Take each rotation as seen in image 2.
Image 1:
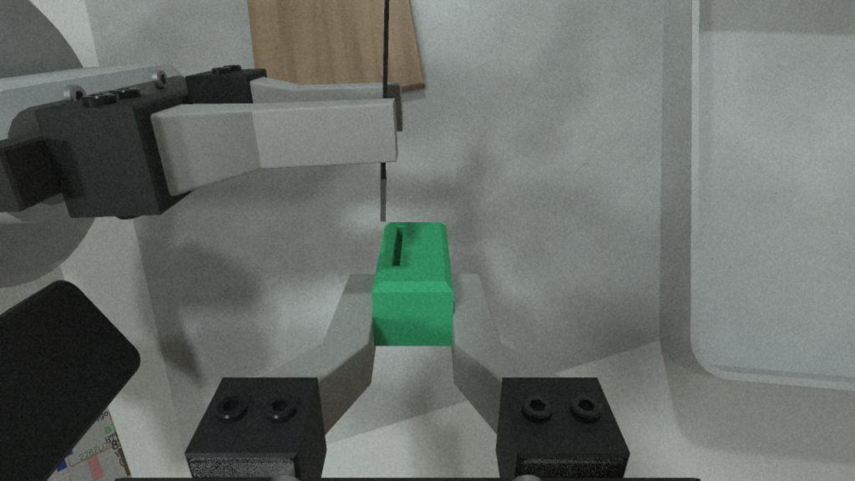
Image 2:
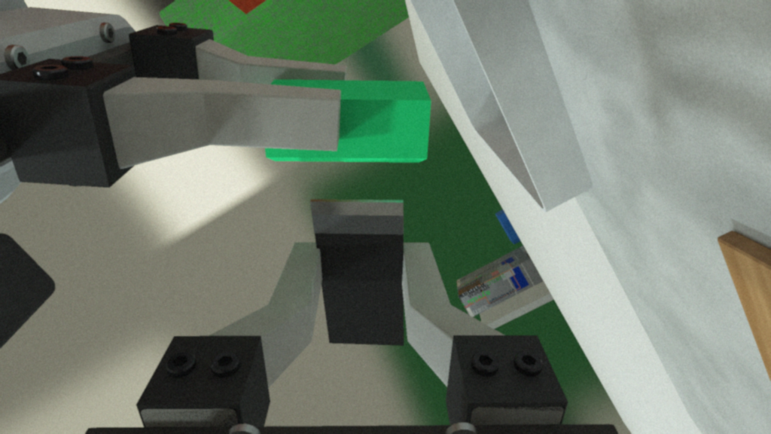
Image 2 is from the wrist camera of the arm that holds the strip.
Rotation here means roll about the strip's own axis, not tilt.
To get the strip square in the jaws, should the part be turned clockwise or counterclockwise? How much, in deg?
5 degrees counterclockwise
